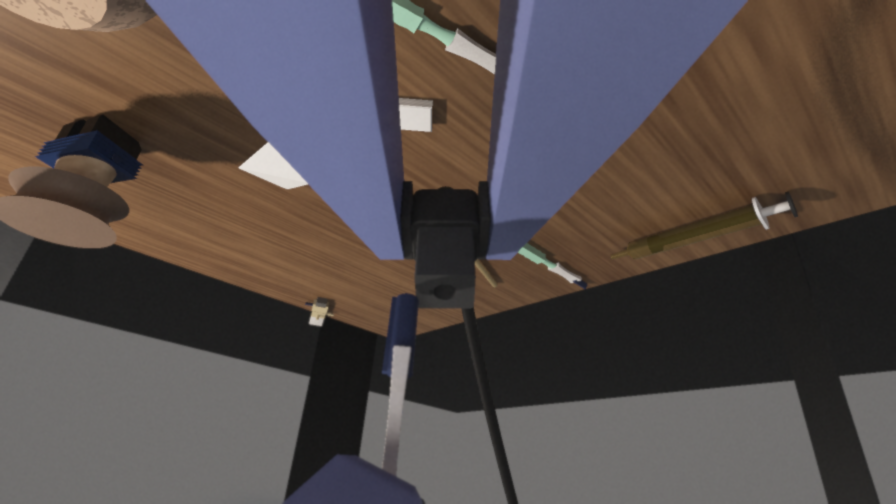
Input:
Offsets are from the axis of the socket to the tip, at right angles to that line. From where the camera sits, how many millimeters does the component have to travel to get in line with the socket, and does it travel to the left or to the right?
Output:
8 mm, to the right
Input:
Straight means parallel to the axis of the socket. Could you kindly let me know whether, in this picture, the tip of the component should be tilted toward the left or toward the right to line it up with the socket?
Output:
The tip should be tilted toward the left.
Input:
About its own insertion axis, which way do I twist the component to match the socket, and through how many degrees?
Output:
Counterclockwise, through 7 degrees.
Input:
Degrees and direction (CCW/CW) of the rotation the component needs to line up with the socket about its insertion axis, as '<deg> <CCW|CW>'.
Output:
7 CCW
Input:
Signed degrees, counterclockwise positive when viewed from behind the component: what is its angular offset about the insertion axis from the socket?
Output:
-7
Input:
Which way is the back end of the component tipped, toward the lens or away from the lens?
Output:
Away from the lens
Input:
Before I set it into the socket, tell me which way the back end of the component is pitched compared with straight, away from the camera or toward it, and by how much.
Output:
Away from the camera by 5°
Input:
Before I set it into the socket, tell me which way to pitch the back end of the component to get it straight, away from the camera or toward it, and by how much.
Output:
Toward the camera by 5°
